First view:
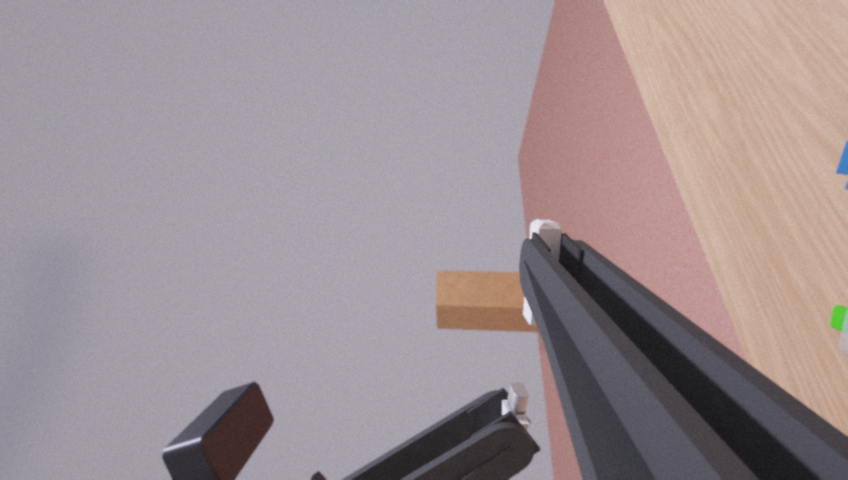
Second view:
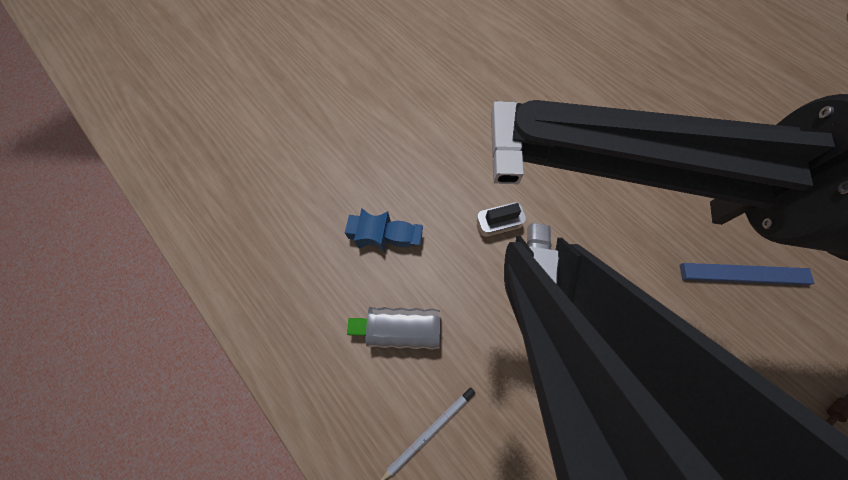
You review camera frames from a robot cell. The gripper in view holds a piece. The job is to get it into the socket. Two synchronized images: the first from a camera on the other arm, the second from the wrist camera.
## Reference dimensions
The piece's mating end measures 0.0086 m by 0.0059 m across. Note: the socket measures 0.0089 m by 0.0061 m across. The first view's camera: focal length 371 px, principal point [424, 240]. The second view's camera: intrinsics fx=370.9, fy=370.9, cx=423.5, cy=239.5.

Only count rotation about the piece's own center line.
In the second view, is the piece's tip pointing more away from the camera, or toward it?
away
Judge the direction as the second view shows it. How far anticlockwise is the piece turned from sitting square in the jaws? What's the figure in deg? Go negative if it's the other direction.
-6
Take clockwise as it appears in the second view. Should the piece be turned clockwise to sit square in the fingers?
no
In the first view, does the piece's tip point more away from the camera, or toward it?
toward
